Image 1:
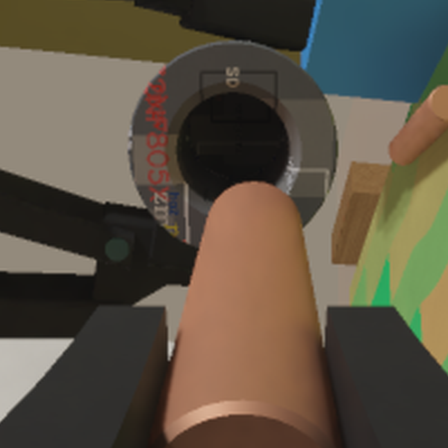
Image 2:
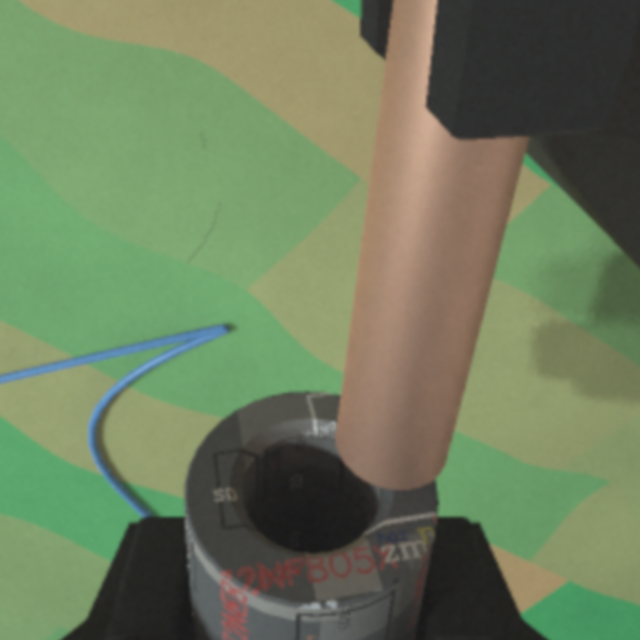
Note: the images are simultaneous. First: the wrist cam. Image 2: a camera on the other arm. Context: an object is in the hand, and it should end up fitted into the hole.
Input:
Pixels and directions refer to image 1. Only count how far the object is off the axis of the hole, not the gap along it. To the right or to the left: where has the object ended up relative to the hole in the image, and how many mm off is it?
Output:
To the right, 3.5 mm

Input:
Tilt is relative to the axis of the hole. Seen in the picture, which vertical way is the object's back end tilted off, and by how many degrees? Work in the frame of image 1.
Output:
Down, 2°

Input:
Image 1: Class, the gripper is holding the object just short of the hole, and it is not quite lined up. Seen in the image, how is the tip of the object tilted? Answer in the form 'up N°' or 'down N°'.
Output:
up 2°

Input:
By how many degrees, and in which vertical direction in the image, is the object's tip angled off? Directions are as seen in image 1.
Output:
2° up

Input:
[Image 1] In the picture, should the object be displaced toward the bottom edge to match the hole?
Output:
No

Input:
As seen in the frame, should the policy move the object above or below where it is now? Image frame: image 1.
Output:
Above
